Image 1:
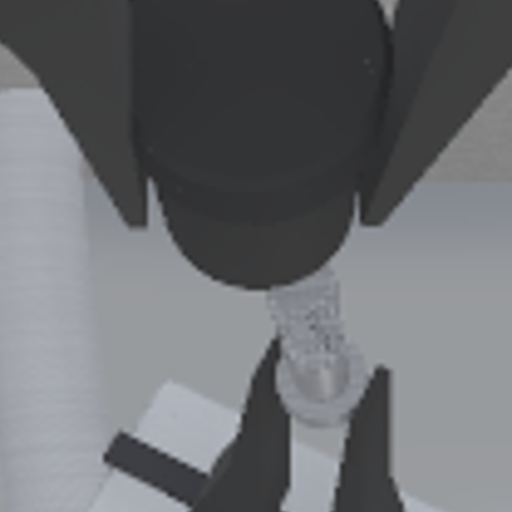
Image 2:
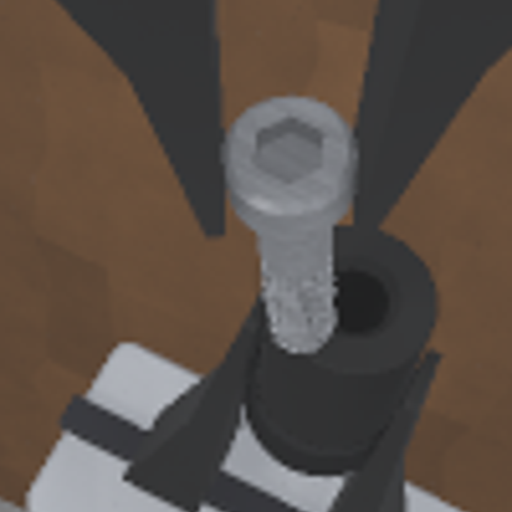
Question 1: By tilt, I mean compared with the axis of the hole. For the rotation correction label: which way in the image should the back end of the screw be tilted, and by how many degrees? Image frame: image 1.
Left, 5.3°
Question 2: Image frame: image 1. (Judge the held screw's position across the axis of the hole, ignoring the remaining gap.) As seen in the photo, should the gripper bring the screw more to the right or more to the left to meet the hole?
It should bring it more to the left.
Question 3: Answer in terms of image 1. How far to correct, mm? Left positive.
6.3 mm
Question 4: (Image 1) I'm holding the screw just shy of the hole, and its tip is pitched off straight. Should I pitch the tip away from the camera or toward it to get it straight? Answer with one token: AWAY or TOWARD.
TOWARD
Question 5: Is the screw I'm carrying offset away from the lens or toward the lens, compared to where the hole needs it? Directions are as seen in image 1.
It's offset toward the lens.
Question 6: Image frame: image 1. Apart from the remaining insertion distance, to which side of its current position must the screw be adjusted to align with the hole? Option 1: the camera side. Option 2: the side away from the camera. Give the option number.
2
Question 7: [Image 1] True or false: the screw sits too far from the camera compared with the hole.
False
